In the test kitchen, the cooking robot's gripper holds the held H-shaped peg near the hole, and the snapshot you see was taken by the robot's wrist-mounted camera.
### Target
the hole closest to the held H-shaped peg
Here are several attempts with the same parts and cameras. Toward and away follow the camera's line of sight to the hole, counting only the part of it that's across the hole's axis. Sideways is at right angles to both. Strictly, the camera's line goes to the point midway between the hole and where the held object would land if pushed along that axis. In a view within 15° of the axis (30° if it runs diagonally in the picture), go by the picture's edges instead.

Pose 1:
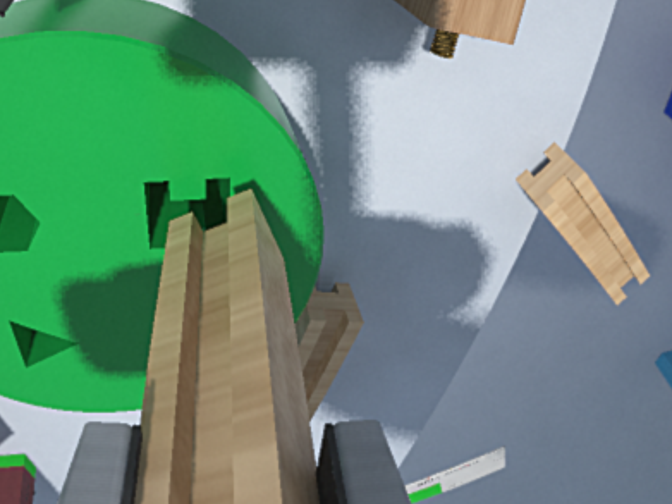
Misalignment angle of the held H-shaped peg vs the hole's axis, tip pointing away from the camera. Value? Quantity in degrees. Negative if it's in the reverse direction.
+9
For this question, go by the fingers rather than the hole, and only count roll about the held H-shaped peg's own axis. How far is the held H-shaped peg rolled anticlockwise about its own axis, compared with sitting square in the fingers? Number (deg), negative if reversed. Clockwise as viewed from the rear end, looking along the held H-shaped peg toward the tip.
+24
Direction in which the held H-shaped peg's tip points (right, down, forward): [-0.01, -0.47, 0.88]

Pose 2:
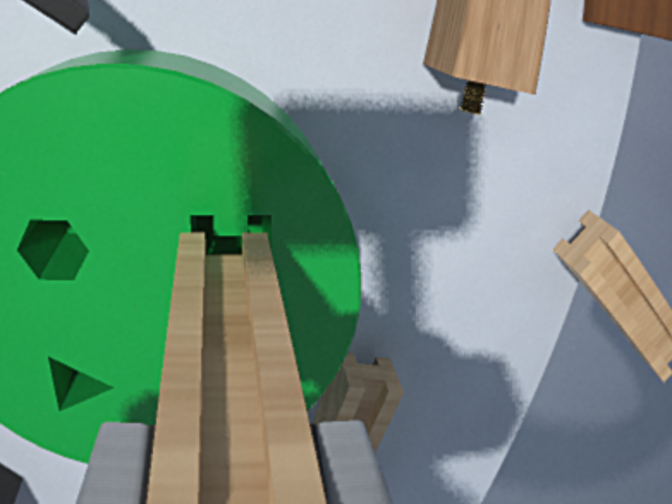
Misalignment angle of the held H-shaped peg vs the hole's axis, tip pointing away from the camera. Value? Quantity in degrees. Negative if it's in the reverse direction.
+1
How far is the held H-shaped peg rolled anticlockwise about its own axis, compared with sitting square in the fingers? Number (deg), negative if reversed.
0
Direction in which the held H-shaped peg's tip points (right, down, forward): [-0.02, -0.35, 0.94]

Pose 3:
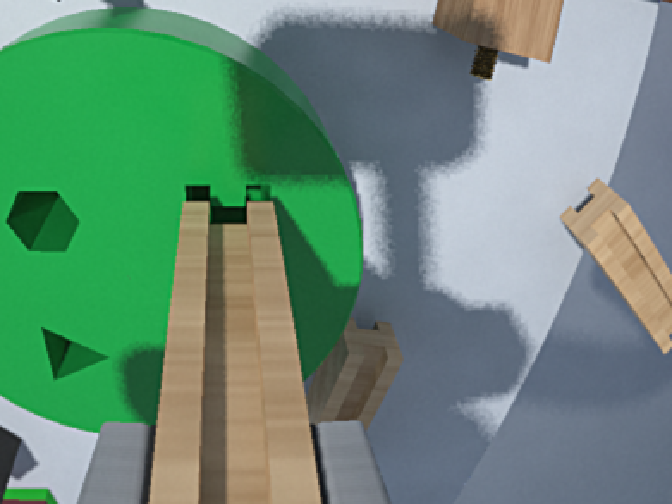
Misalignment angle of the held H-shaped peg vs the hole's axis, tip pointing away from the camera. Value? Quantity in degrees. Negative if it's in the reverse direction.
0
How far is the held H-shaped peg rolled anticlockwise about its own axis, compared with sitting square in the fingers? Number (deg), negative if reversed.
0
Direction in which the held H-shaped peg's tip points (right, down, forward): [-0.01, -0.47, 0.88]

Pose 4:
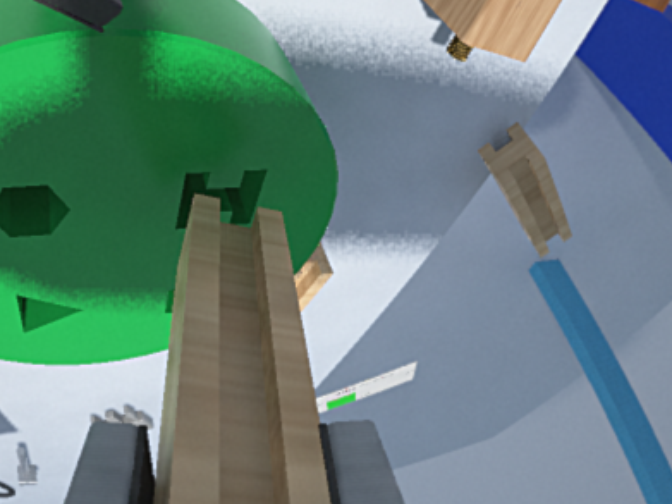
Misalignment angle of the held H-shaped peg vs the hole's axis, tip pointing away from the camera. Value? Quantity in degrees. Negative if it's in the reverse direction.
+25
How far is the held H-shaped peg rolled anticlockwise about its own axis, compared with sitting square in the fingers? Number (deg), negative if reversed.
-13
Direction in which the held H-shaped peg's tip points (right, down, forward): [-0.01, -0.47, 0.88]

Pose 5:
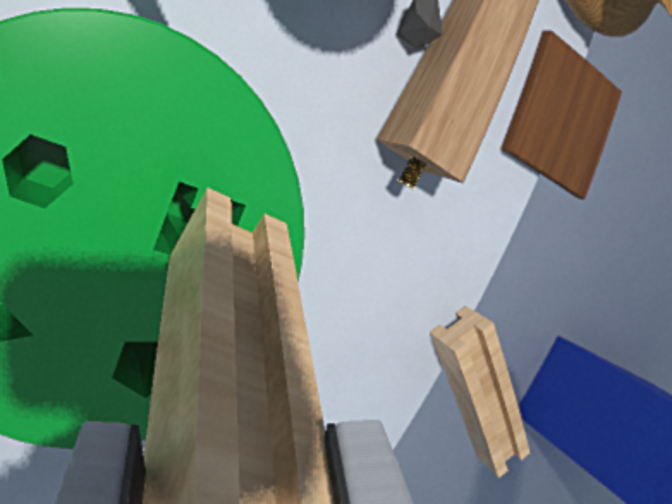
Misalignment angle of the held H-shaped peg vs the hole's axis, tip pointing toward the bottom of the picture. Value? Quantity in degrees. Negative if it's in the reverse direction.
-15
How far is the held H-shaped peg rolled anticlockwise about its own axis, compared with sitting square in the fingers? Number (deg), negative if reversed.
-27
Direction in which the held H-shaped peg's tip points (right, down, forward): [-0.01, -0.47, 0.88]

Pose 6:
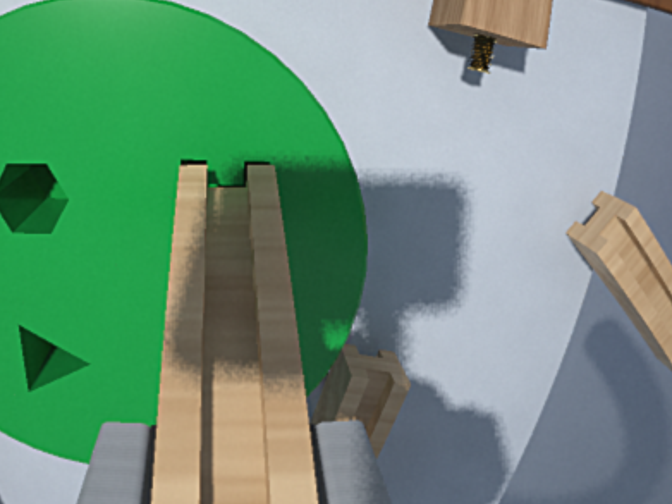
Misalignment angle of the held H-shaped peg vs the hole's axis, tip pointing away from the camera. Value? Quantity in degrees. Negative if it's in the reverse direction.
-20
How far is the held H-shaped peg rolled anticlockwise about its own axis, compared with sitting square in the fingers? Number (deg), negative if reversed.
0
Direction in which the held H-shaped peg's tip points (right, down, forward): [-0.01, -0.61, 0.79]

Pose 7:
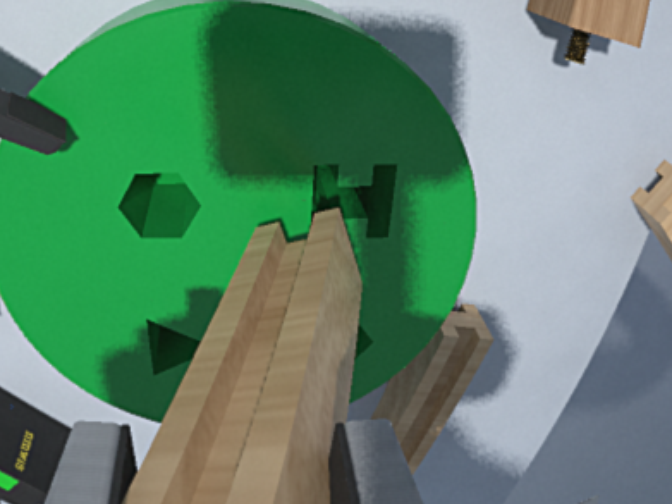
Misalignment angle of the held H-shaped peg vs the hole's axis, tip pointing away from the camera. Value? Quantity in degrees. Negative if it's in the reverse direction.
+8
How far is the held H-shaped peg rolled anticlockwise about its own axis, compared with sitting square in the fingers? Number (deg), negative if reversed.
+21
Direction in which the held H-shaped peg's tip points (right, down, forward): [0.25, -0.41, 0.87]
